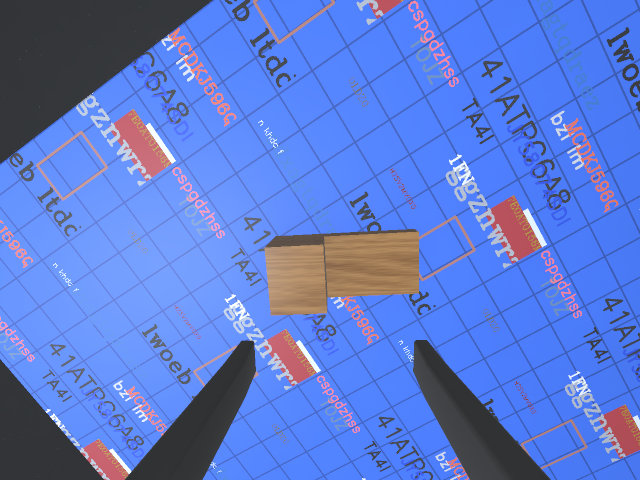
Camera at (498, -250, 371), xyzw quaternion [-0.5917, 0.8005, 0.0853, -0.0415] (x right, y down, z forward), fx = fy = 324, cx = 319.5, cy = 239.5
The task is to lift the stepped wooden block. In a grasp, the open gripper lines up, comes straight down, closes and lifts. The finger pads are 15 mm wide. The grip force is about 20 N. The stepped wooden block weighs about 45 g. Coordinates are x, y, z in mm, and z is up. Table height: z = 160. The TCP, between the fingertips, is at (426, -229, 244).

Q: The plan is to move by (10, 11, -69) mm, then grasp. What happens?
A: It's held firmly, and lifts cleanly.

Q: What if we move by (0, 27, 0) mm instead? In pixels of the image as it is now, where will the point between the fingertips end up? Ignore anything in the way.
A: (275, 372)

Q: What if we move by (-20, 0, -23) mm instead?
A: (344, 368)
